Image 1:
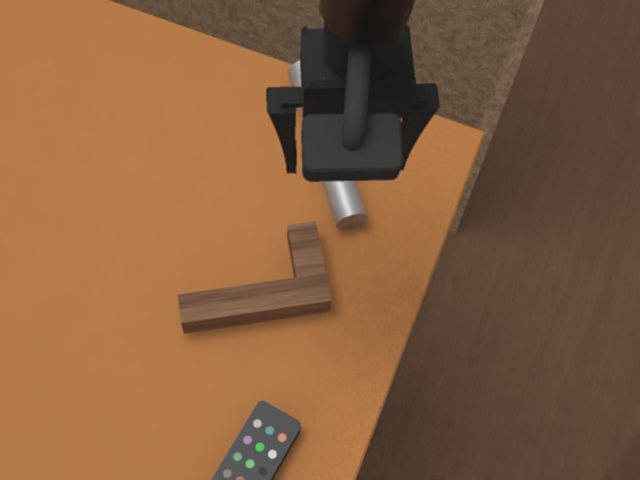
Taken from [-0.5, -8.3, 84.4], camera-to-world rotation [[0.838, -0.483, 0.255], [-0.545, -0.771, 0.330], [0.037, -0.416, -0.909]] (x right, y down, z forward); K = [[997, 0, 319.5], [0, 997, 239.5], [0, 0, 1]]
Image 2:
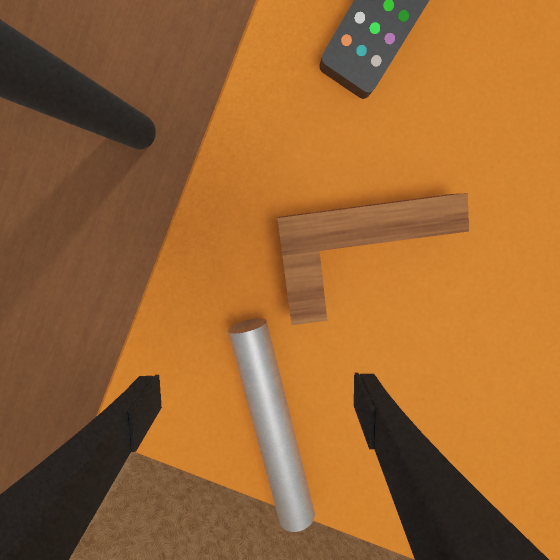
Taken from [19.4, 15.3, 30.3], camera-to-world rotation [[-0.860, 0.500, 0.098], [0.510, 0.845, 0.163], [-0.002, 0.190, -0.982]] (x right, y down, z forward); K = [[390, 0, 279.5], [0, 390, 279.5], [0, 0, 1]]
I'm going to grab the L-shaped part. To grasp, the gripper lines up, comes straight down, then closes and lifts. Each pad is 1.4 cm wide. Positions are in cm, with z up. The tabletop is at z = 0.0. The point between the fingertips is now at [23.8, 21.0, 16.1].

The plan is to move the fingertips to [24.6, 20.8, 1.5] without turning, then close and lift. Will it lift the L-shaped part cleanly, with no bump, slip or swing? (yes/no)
no
